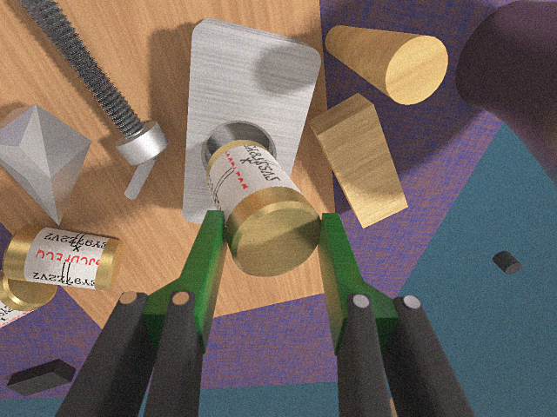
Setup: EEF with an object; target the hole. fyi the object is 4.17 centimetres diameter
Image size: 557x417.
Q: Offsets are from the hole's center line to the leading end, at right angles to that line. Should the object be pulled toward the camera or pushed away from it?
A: pulled
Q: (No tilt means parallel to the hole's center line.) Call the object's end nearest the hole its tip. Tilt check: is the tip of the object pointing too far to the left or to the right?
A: left
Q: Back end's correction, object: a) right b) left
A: b
